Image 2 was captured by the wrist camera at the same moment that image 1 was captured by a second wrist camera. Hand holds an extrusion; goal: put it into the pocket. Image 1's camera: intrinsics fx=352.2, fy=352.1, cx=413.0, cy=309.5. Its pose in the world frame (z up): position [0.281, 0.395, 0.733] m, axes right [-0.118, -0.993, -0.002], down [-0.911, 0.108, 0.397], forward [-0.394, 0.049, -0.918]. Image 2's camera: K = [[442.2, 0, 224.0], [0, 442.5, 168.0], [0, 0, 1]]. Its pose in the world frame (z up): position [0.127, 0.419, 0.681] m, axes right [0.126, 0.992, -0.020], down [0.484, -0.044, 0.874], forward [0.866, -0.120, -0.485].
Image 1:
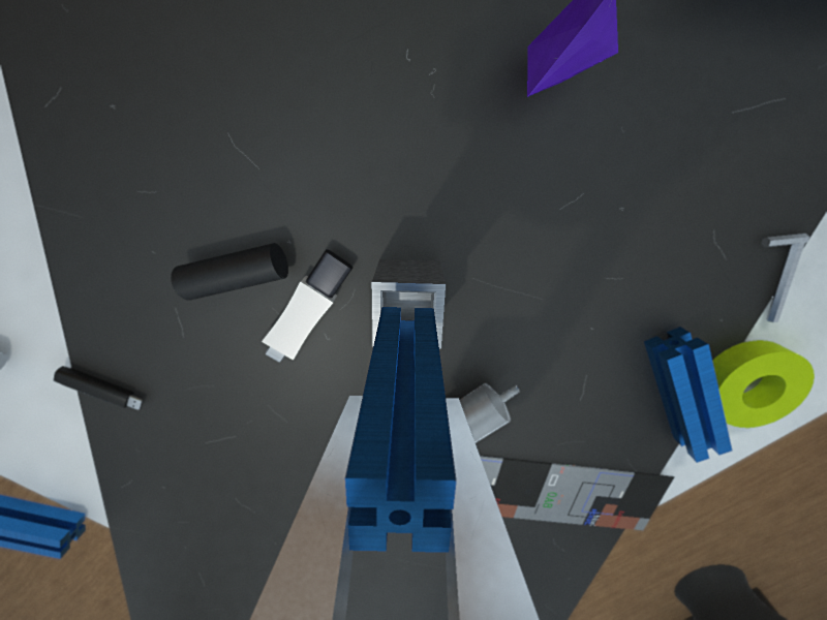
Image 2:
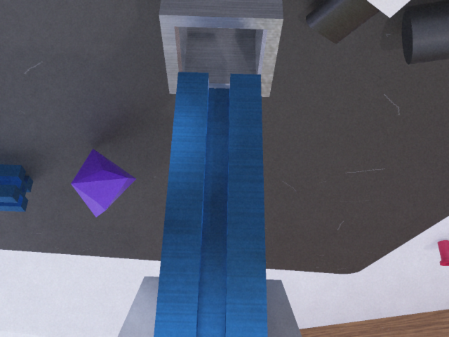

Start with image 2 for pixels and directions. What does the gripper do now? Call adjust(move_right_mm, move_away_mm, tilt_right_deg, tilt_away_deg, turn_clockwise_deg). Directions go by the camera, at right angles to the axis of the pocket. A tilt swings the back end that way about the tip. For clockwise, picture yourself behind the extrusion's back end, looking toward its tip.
adjust(0.0, 0.0, 0, 0, 0)
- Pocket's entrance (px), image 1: (407, 316)
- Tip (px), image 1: (407, 330)
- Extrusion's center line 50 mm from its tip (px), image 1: (403, 415)
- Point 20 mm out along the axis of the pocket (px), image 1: (407, 338)
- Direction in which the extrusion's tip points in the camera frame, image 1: [0.00, -0.40, 0.92]
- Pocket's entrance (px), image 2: (220, 60)
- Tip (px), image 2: (219, 98)
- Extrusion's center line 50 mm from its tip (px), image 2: (212, 292)
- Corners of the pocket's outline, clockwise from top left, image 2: (178, 29), (263, 32), (256, 87), (183, 84)
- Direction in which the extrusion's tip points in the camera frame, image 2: [0.02, -0.87, 0.49]
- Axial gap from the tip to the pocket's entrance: 13.3 mm
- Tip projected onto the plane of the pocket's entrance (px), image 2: (220, 60)
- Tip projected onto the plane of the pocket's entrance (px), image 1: (407, 316)
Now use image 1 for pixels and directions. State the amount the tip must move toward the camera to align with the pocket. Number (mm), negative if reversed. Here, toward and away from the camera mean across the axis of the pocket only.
0.0
